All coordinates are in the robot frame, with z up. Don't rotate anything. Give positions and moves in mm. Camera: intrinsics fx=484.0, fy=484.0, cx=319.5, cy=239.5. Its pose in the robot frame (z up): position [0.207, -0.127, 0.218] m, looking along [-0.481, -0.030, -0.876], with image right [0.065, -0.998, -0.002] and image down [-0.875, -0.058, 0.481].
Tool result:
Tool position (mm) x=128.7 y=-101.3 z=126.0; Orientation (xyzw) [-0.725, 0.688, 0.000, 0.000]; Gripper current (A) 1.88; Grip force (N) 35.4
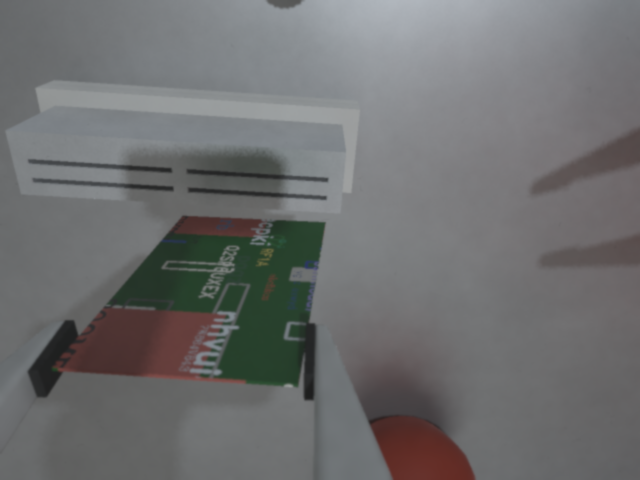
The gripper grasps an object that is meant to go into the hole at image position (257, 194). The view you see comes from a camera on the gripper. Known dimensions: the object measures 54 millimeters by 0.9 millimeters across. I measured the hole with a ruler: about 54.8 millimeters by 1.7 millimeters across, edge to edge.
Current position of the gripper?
x=128.7 y=-101.3 z=126.0
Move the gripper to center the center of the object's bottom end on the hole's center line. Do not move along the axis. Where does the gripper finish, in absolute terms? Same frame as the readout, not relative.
x=132.4 y=-101.0 z=126.0
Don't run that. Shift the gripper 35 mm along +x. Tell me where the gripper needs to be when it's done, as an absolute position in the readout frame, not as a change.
x=163.7 y=-101.3 z=126.0
